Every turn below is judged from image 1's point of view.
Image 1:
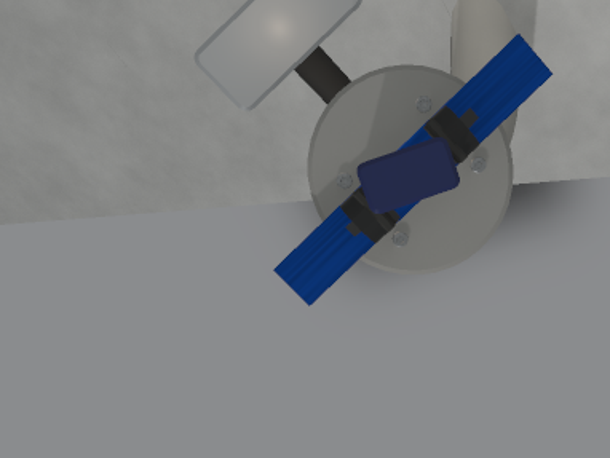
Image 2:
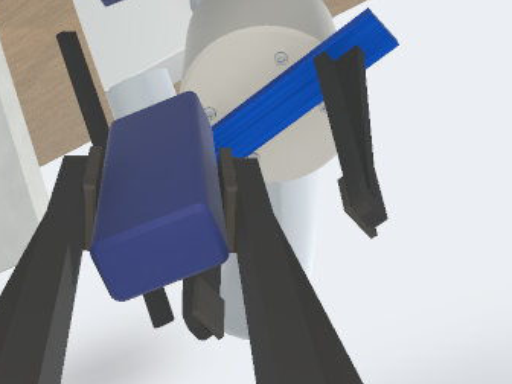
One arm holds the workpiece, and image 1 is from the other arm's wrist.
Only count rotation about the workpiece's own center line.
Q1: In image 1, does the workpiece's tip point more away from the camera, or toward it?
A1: toward
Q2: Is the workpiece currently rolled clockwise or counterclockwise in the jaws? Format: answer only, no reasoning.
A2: clockwise
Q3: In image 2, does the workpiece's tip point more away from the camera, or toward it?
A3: away
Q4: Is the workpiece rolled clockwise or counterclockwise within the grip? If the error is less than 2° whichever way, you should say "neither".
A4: clockwise
